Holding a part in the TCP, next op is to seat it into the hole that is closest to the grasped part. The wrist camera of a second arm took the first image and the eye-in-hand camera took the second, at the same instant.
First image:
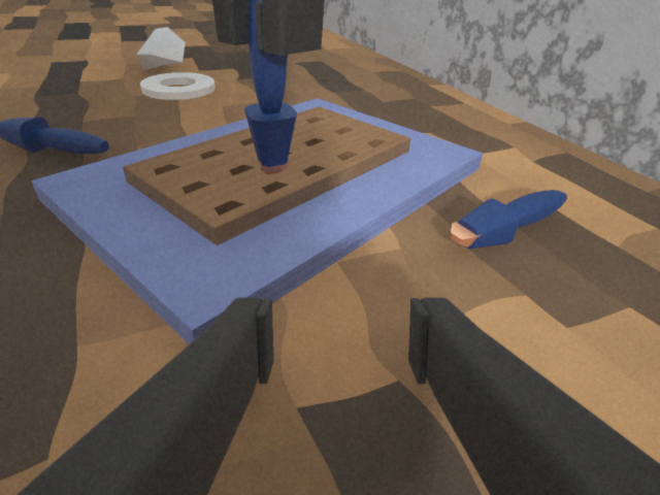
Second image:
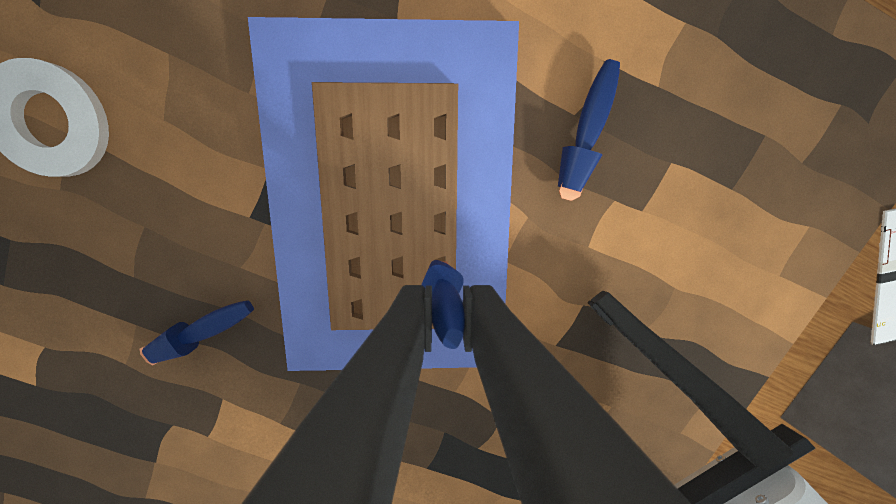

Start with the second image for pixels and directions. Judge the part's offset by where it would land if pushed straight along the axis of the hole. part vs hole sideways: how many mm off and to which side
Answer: 1.4 mm, left
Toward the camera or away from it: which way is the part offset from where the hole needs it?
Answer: Toward
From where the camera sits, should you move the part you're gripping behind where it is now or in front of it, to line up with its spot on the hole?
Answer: Behind
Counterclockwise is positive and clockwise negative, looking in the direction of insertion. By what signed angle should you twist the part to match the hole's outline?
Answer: +23°
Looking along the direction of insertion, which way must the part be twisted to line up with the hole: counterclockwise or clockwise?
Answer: counterclockwise
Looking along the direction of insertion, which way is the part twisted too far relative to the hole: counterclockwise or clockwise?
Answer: clockwise
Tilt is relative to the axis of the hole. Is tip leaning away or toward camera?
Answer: toward
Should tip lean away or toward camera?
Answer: away
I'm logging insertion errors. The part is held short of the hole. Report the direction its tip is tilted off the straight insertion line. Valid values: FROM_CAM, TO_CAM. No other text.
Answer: TO_CAM
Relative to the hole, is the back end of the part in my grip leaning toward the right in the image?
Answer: Yes
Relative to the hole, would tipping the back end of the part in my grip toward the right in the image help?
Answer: No
